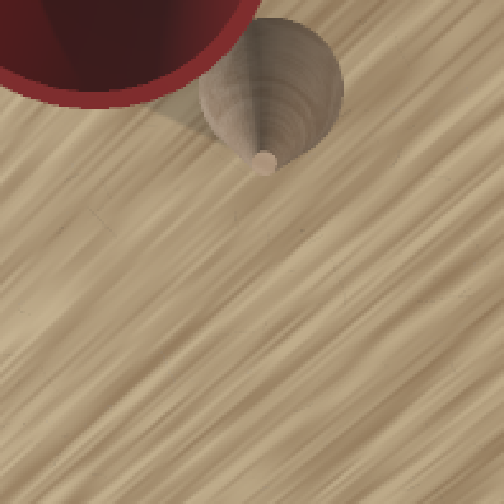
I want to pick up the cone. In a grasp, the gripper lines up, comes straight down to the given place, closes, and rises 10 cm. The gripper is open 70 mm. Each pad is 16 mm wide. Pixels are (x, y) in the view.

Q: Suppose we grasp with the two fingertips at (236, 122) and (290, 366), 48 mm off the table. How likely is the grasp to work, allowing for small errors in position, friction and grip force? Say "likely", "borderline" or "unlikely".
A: borderline
